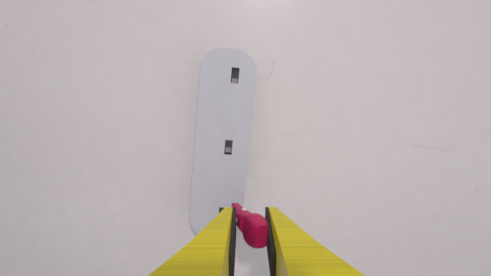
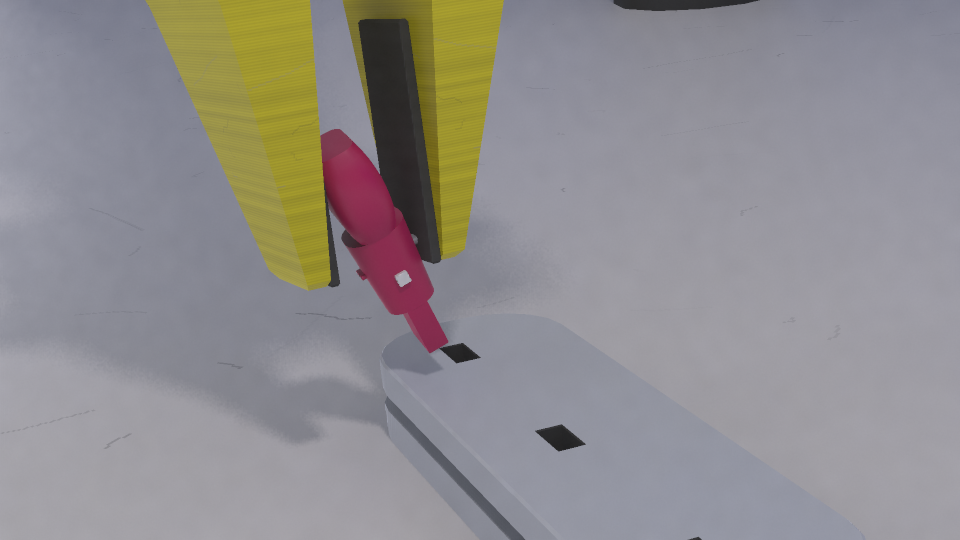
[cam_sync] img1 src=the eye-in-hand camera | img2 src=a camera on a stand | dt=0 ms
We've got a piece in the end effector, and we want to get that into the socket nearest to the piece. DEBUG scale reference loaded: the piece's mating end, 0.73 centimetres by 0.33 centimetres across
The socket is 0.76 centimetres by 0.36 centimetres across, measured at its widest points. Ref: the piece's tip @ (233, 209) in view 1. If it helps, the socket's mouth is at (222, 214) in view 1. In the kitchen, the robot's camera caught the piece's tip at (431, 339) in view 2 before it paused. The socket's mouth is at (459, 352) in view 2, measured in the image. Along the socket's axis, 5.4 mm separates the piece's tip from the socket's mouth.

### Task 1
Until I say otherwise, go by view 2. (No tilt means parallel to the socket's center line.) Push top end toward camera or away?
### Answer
away

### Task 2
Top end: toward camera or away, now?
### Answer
toward

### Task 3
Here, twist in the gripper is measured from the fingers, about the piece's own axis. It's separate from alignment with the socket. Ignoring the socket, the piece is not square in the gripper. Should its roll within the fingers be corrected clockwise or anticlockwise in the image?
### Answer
Anticlockwise

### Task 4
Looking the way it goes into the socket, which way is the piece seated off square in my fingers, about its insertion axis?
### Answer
Clockwise

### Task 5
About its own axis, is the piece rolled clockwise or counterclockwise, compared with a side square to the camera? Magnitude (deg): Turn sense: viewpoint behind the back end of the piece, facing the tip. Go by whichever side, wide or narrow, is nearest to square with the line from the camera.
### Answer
counterclockwise, 6°

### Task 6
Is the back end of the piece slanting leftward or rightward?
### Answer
It slants leftward.

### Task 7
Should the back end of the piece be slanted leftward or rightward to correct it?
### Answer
It should be slanted rightward.

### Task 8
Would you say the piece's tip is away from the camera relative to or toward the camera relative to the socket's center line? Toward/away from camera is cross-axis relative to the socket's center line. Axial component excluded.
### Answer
toward

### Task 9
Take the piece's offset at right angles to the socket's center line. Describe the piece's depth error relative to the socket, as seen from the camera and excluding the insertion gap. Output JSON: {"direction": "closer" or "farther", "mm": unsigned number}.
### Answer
{"direction": "closer", "mm": 7.5}

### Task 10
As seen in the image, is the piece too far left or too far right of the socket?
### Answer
Too far left

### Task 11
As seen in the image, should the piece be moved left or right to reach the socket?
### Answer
Right

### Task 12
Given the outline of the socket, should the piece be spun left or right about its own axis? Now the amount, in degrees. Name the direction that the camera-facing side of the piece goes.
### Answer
right, 2°
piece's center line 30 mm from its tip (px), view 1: (257, 232)
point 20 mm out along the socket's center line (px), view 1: (219, 232)
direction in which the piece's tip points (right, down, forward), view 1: [-0.38, -0.07, 0.92]
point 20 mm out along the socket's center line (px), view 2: (446, 228)
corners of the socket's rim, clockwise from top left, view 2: (440, 348), (462, 343), (479, 357), (457, 362)
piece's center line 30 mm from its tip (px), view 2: (343, 173)
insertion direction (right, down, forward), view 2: [0.10, 0.95, 0.30]
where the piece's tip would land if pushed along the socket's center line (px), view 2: (435, 373)
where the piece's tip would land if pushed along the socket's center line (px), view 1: (234, 205)

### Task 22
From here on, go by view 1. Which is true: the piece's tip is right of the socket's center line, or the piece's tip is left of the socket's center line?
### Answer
right

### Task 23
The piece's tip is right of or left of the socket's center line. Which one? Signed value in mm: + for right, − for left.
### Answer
5.8
